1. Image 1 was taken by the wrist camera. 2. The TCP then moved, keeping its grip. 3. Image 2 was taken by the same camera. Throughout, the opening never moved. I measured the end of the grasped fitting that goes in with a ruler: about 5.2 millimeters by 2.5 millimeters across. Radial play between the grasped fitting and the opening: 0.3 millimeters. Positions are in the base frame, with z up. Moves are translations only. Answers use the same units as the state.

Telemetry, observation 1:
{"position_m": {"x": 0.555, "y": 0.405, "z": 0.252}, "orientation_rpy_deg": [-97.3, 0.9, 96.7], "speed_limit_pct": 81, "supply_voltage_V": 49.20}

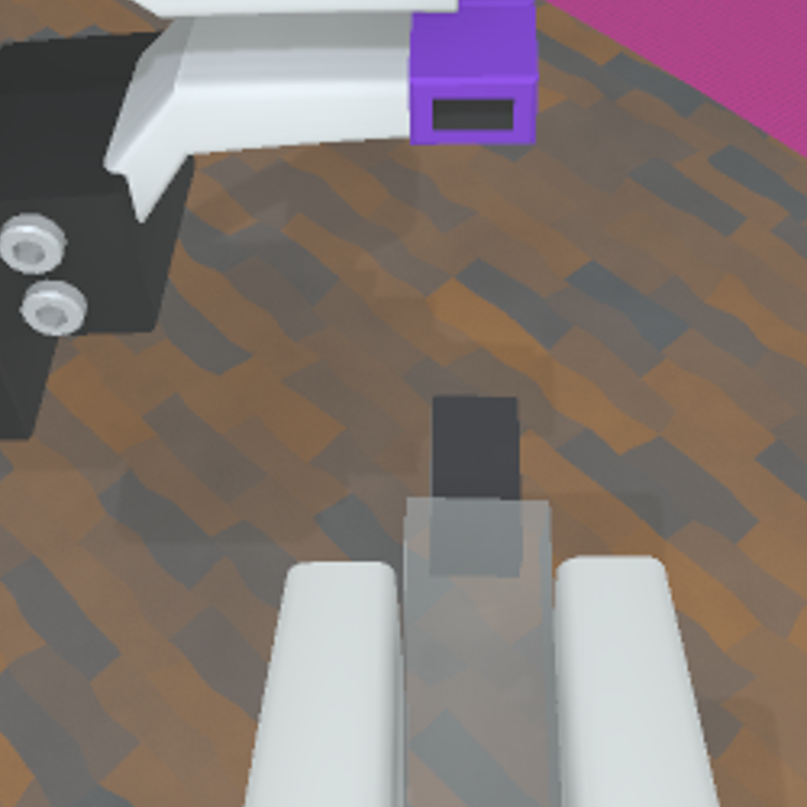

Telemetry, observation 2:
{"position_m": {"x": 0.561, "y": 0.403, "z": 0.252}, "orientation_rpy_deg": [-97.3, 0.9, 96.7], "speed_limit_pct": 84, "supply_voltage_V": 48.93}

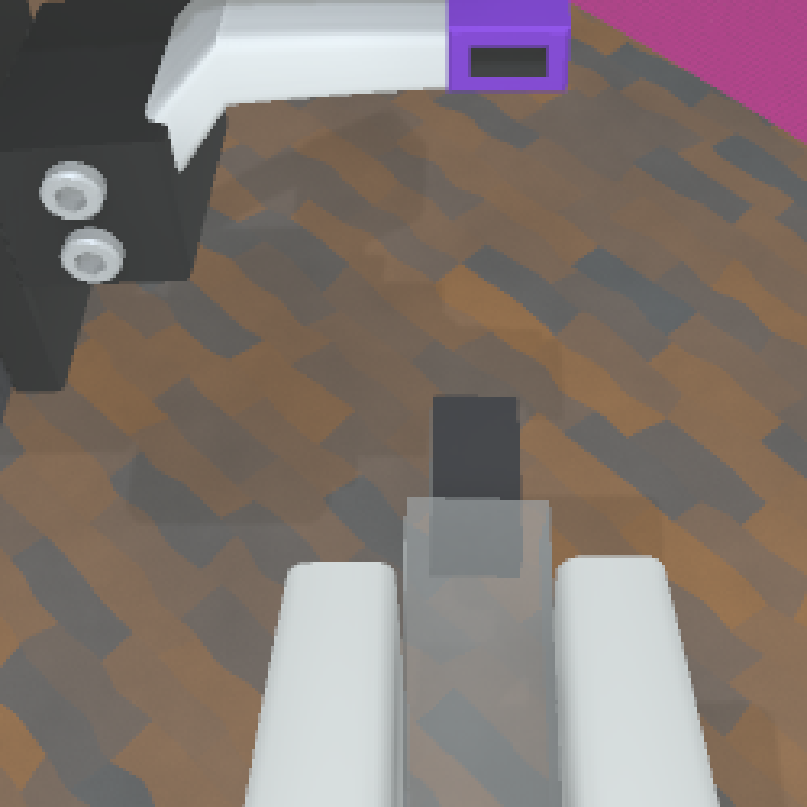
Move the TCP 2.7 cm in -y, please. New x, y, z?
{"x": 0.561, "y": 0.376, "z": 0.252}

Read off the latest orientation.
[-97.3, 0.9, 96.7]

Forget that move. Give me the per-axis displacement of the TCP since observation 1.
{"x": 0.006, "y": -0.002, "z": 0.000}
